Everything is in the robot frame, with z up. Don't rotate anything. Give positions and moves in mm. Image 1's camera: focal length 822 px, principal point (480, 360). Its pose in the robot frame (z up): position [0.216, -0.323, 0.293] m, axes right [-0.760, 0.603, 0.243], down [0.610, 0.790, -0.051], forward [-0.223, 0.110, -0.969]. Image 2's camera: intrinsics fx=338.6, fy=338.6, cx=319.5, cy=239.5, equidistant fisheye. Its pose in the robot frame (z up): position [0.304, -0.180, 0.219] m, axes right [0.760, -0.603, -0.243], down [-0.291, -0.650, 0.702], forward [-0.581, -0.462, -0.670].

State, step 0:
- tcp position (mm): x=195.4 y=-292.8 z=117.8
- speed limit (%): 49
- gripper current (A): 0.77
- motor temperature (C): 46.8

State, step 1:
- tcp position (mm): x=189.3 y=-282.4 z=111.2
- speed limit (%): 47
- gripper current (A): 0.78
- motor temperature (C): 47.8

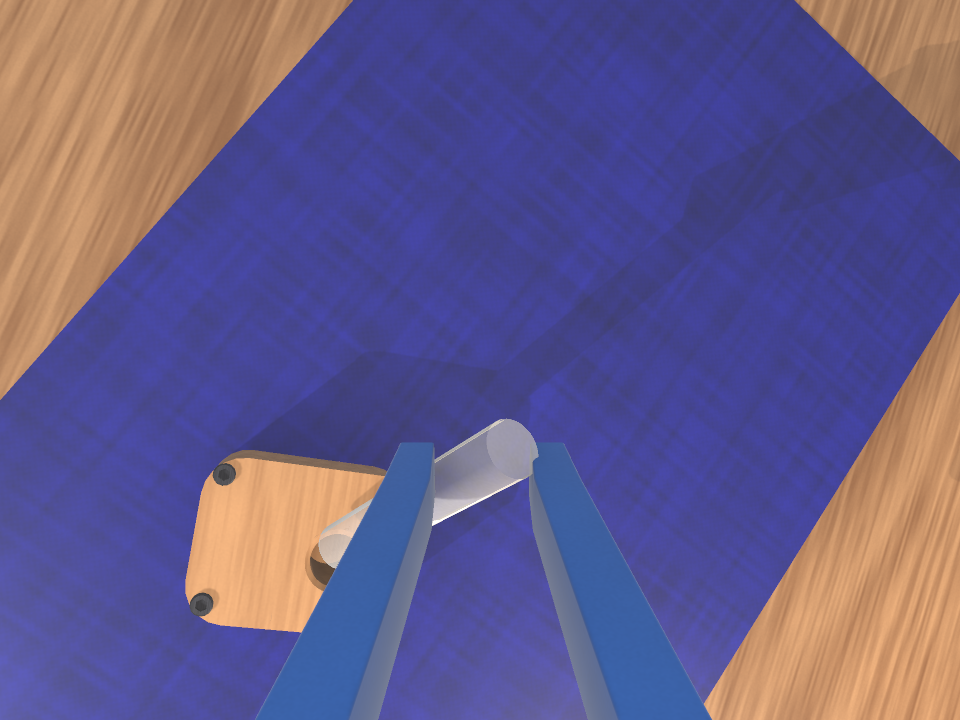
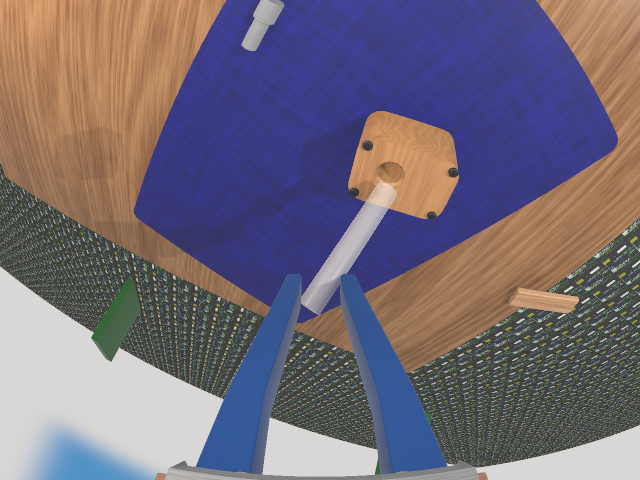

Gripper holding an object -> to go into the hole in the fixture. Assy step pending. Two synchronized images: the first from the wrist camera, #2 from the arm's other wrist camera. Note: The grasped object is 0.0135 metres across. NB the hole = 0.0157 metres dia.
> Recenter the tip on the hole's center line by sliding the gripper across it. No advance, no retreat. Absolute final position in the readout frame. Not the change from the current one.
x=192.7 y=-278.0 z=111.2
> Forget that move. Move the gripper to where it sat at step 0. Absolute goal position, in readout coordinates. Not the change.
x=195.4 y=-292.8 z=117.8
